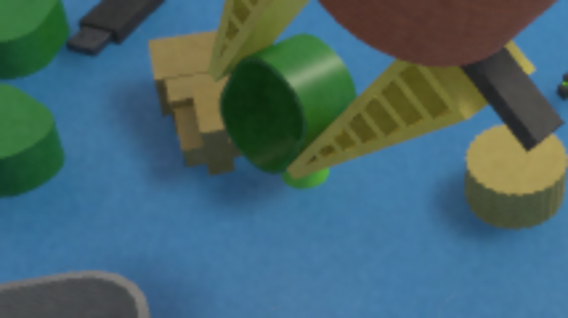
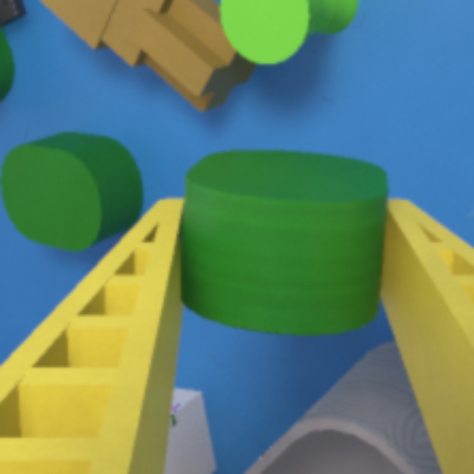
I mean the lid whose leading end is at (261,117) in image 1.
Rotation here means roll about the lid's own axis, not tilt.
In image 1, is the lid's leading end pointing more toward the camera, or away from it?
Toward
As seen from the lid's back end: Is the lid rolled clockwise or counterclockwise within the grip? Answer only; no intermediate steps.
Clockwise
